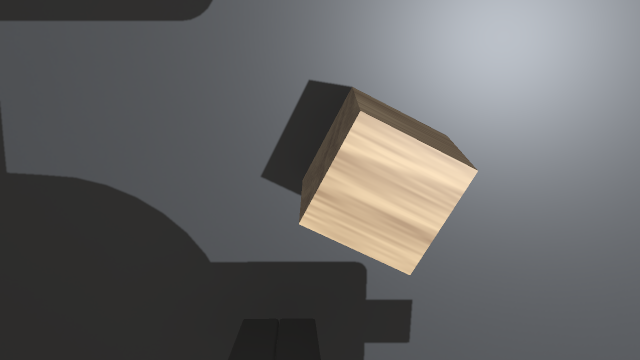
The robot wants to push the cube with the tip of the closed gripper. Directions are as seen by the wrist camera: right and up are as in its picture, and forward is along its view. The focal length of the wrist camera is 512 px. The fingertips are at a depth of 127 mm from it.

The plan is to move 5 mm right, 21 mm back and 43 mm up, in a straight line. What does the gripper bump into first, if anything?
The cube
